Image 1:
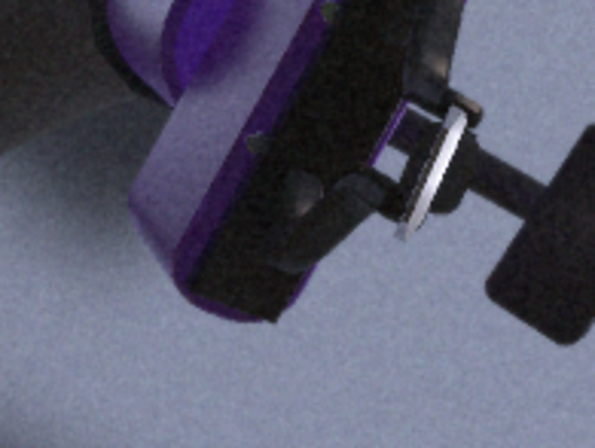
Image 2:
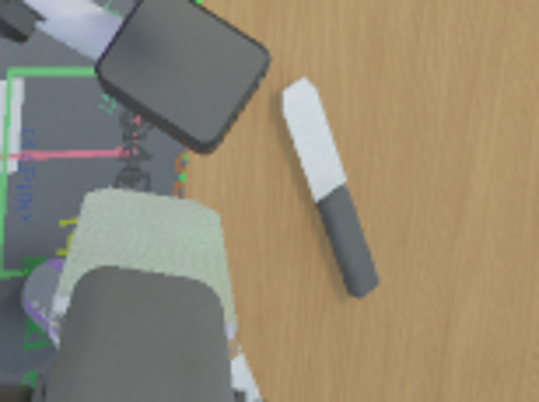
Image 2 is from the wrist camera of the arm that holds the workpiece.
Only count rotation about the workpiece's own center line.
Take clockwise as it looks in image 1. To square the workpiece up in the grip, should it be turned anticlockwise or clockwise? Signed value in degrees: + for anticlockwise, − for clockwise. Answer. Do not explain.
-5

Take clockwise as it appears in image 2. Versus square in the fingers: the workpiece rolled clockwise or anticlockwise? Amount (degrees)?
Clockwise, 5°

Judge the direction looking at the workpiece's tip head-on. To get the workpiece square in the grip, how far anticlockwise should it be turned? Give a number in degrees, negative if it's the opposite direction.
-5
